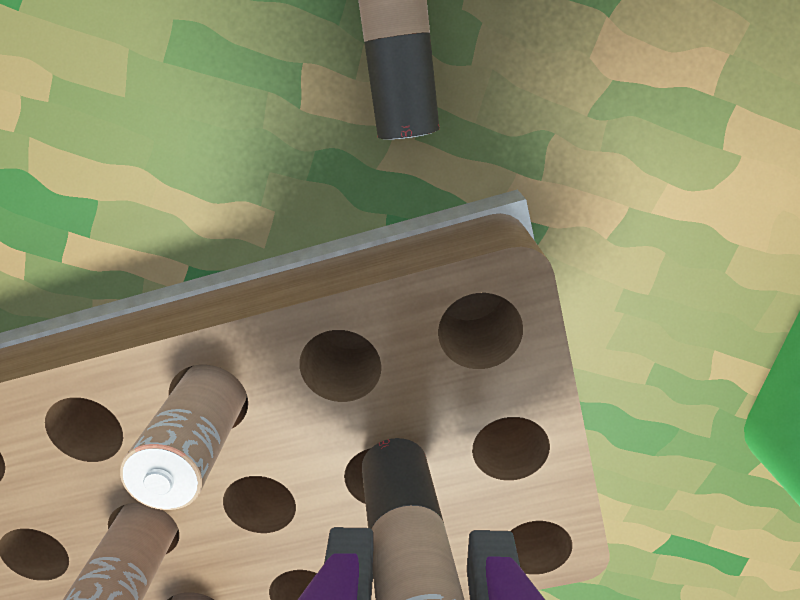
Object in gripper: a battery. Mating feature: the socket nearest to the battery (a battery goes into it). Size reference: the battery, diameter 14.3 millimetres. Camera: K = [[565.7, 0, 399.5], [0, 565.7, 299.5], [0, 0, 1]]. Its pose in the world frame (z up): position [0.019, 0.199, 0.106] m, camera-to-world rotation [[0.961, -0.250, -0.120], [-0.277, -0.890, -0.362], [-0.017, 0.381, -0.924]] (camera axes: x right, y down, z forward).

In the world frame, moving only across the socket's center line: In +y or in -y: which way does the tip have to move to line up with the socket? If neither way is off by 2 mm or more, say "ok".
-y
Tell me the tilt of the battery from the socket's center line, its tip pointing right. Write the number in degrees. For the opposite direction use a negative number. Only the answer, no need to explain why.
-8
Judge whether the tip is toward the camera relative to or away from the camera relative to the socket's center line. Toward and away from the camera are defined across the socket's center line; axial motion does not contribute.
Toward
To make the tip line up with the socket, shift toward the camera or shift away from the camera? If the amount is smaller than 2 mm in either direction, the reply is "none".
Away
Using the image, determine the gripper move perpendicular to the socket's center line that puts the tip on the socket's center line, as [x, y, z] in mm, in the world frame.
[-4.6, -5.3, 0.0]
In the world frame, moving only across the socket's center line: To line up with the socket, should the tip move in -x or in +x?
-x
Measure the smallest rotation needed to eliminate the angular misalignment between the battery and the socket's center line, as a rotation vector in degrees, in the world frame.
[-3, -8, 0]
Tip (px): (394, 464)
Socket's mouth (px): (381, 478)
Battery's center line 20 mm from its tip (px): (407, 533)
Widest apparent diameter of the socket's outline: 75 px
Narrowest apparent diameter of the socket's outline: 60 px
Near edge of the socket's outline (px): (383, 447)
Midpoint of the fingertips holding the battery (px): (420, 549)
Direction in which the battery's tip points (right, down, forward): [-0.13, -0.39, 0.91]
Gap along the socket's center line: 3.0 mm
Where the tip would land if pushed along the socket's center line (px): (394, 455)
